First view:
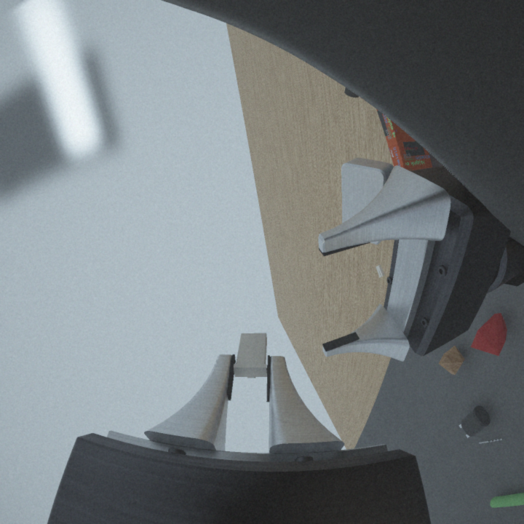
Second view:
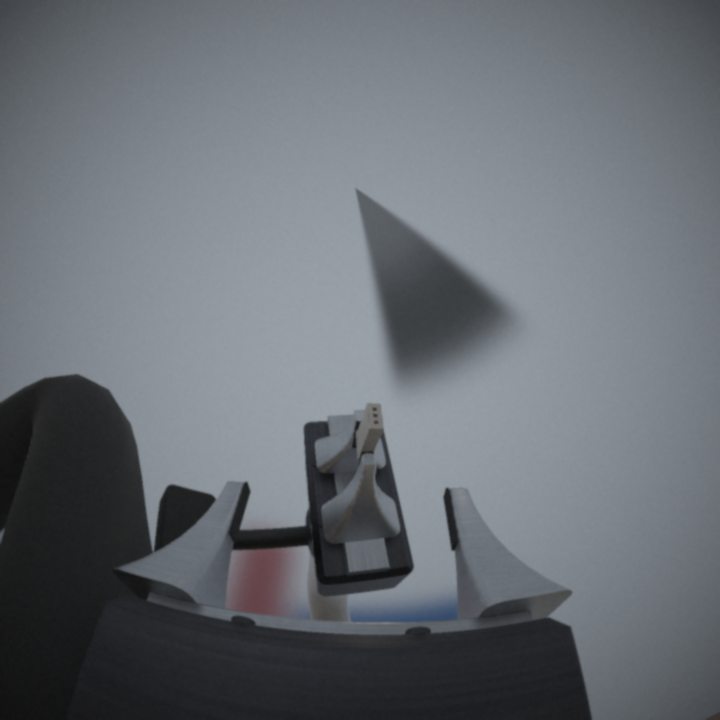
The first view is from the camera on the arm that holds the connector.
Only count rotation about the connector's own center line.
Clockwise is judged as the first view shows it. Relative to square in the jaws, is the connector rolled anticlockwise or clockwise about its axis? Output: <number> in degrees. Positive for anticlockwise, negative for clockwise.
+5

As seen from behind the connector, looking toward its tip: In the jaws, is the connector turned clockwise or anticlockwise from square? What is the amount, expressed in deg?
5° anticlockwise
